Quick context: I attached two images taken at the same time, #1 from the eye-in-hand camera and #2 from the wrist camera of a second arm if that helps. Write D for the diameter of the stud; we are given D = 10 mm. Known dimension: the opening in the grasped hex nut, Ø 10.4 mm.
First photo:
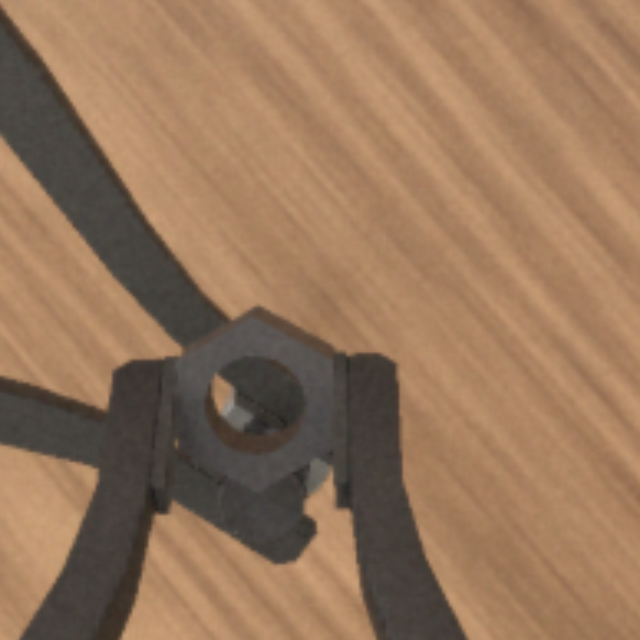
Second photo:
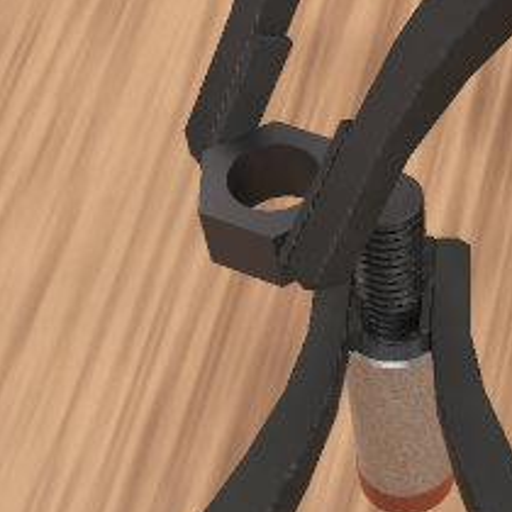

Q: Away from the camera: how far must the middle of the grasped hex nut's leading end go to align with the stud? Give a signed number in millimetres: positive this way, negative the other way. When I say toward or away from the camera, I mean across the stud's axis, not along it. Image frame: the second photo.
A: 6
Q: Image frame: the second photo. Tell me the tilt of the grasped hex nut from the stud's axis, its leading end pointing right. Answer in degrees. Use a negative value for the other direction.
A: 0
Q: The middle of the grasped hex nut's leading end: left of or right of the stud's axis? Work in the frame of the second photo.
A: Left
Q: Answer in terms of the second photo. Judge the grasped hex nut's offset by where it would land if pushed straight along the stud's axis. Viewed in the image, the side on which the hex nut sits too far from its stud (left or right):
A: Left
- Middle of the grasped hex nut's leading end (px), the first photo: [260, 388]
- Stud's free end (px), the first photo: [261, 503]
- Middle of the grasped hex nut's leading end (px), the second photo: [283, 228]
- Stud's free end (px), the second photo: [384, 195]
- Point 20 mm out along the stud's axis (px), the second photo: [373, 66]
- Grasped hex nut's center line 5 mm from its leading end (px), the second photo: [277, 198]
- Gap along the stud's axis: 2 mm
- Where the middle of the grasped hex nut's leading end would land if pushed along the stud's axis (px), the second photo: [286, 241]
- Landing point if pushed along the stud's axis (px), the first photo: [262, 384]
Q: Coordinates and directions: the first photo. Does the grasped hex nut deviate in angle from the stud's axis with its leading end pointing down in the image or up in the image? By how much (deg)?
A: 0°
